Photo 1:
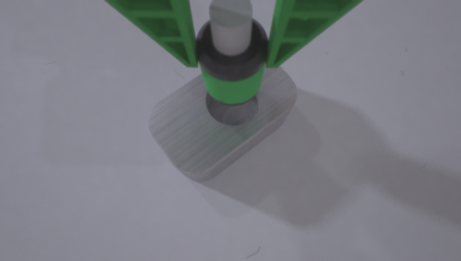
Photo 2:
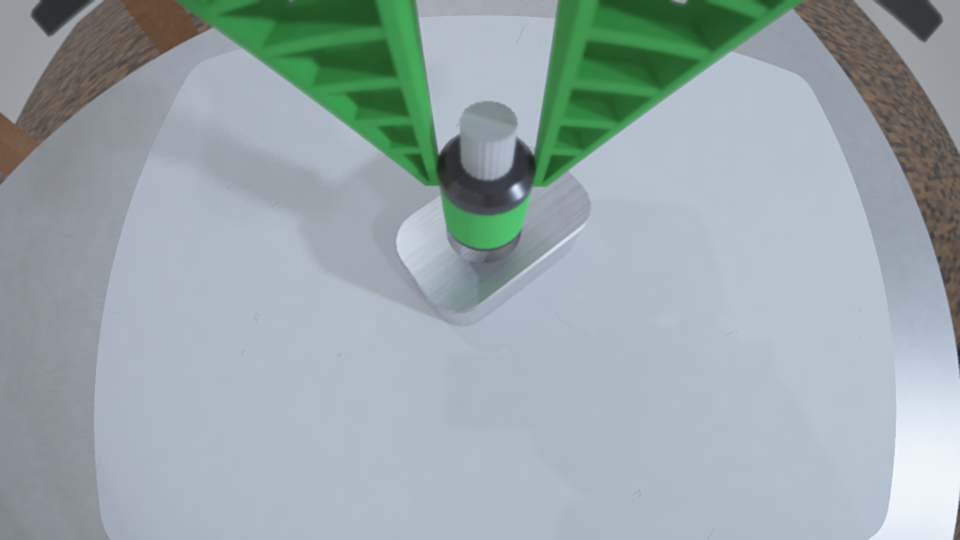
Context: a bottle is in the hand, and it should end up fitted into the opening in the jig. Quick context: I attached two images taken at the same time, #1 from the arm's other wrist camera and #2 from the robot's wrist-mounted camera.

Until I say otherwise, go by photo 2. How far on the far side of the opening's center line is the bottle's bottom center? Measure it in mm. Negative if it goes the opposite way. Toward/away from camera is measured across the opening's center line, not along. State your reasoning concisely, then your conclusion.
Photo 2: bottom at (484, 218), opening at (483, 227)
Photo 1: bottom at (232, 81), opening at (233, 99)
Let g be the gap along the axis, d the offset away from photo 2's camera, and s the offset to the right in photo 2
s ≈ 0.1 mm
In photo 2 it looks 2.5 mm out along the axis: 0.41 g + 0.91 d = 2.5
In photo 1 it looks 6.7 mm out along the axis: 0.41 g - 0.91 d - 0.02 s = 6.7
Solving: g = 11.2 mm, d = -2.3 mm
Answer: -2.3

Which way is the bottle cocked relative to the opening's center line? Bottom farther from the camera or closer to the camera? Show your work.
If it were straight, the bottle would be seen about 26° from end-on
It's seen about 27° from end-on
Its top leans 27 - 26 = 1° farther from the camera, so its bottom points closer to the camera
Answer: closer

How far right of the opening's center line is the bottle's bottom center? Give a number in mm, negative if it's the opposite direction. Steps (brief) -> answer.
Bottom at (484, 218), opening at (483, 227)
Gap along the axis ≈ 11.2 mm
Pushed straight in, it lands at (484, 234)
Its miss has a component of 0.4 px right
Scale that way ≈ 3.33 px/mm
Offset = 0.4 / 3.33 = 0.1 mm
Answer: +0.1
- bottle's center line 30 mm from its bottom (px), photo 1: (231, 32)
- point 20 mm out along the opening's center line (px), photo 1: (233, 75)
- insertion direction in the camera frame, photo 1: [0.01, 0.30, 0.95]
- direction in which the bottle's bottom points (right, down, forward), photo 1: [0.03, 0.27, 0.96]
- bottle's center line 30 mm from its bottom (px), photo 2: (487, 150)
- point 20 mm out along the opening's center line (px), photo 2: (483, 195)
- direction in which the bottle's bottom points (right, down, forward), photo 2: [-0.01, 0.33, 0.94]
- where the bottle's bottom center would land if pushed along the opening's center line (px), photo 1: (232, 94)

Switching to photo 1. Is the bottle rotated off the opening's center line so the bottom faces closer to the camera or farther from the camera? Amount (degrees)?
farther, 2°

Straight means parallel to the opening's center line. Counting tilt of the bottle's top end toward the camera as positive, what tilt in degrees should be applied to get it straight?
-2°
